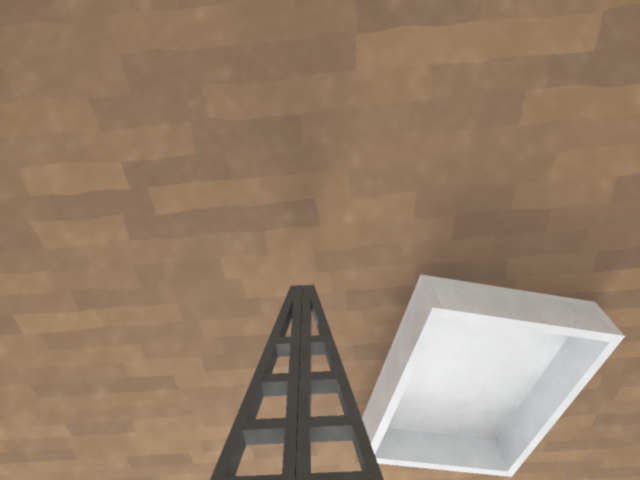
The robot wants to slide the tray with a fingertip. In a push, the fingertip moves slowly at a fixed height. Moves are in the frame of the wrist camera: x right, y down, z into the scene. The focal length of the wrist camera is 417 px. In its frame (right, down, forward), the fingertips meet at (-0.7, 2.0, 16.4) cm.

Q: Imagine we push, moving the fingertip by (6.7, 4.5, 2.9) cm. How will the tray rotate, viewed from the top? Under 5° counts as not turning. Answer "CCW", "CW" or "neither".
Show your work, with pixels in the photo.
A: The push goes from (302, 290) to (450, 380).
In the photo, it goes mostly right.
The center of mass is at (468, 380). Projected to the push's height, it's at (472, 389).
The push's line passes through the center of mass.
Pushing right, through the center of mass, slides it with almost no turn.
Answer: neither

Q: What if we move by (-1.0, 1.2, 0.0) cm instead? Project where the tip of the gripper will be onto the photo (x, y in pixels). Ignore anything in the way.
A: (277, 320)

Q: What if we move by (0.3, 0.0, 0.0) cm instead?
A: (310, 290)
